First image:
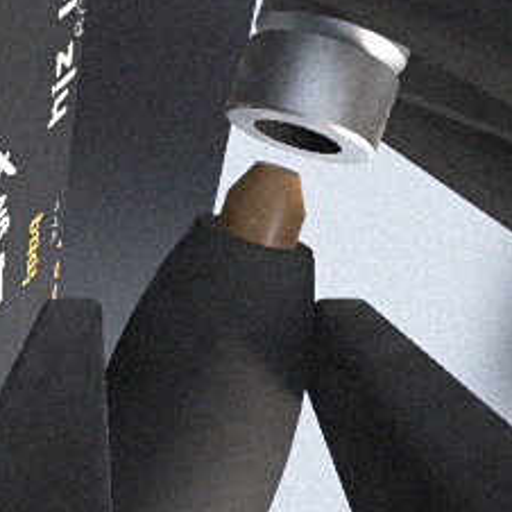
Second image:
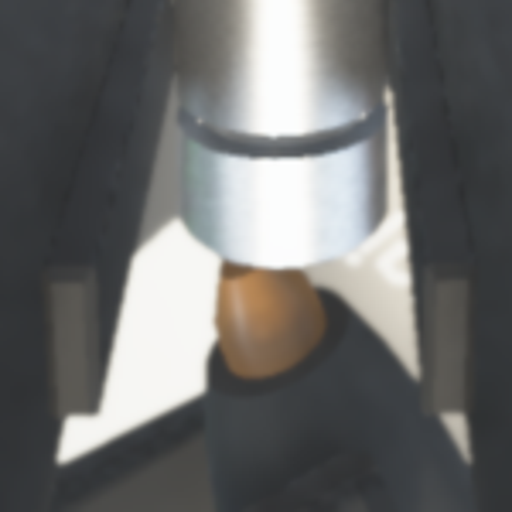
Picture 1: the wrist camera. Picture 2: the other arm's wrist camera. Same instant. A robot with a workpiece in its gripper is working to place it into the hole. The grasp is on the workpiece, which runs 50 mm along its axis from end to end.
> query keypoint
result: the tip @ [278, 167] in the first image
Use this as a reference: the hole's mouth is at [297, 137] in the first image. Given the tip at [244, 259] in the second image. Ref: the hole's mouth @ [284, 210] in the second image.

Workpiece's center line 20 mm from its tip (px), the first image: [210, 367]
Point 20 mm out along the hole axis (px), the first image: [228, 340]
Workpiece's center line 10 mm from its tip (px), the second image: [294, 381]
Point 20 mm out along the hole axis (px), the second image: [289, 473]
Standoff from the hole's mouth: 3.9 mm
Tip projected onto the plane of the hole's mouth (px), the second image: [243, 207]
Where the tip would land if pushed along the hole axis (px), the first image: [292, 127]

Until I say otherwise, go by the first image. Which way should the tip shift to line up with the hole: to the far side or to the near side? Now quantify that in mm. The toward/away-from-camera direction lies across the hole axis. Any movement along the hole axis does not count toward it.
Far side, 2.9 mm

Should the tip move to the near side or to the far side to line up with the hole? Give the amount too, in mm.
Far side, 2.9 mm

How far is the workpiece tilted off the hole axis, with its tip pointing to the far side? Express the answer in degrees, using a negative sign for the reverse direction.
-20

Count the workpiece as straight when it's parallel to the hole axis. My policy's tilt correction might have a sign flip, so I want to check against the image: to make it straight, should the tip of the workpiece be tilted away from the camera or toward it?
The tip should be tilted away from the camera.

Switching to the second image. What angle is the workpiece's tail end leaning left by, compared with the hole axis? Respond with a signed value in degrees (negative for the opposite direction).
-20

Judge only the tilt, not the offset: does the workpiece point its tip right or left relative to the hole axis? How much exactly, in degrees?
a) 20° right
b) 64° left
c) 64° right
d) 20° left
d
